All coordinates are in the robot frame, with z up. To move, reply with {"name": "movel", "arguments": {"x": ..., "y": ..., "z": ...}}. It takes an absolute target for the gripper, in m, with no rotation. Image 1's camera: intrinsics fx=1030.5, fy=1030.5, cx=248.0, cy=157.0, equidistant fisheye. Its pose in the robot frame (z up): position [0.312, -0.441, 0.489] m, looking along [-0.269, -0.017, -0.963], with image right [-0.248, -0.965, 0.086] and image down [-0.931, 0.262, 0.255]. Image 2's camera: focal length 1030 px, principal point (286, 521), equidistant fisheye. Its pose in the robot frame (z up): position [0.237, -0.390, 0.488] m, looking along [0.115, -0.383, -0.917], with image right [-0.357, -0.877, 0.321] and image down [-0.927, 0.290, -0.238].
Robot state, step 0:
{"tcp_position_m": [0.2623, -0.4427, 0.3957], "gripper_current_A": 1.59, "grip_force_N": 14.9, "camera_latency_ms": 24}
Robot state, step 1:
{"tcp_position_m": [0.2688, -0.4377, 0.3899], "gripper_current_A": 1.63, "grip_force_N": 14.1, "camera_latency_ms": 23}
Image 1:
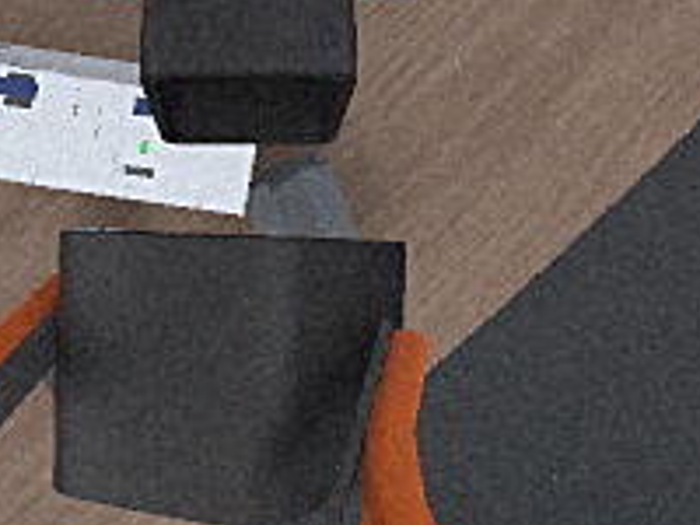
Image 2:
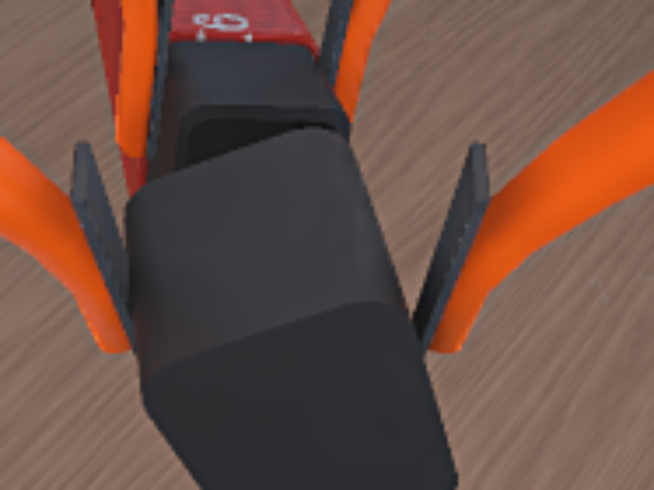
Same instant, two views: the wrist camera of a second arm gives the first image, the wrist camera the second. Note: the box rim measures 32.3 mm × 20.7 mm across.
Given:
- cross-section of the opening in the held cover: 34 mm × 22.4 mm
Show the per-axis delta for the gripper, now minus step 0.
[0.0065, 0.0050, -0.0058]

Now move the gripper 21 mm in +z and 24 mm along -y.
{"name": "movel", "arguments": {"x": 0.2688, "y": -0.4617, "z": 0.4109}}
